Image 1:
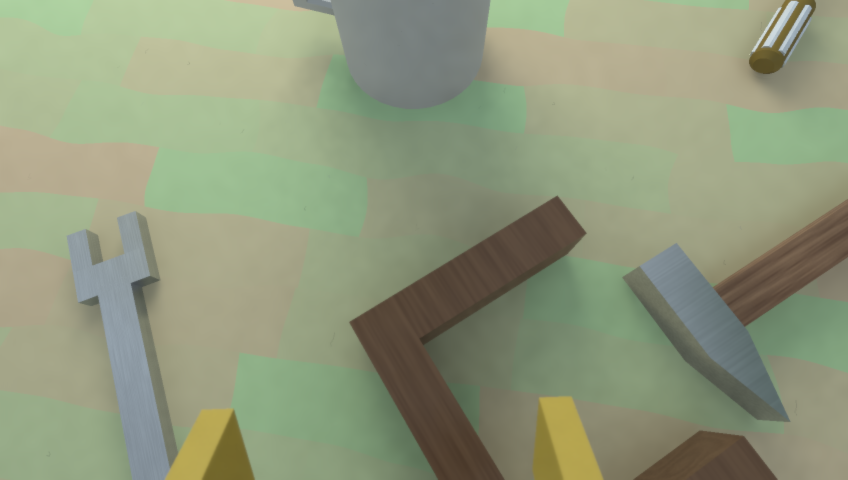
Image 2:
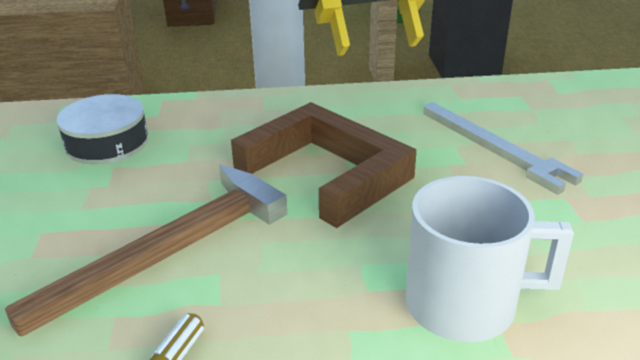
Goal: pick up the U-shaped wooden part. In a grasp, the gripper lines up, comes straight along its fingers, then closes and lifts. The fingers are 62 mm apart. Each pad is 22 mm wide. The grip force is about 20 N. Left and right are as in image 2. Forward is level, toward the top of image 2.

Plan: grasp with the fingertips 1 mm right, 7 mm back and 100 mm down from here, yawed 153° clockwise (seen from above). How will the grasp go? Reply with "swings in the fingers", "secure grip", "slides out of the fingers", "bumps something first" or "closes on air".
bumps something first
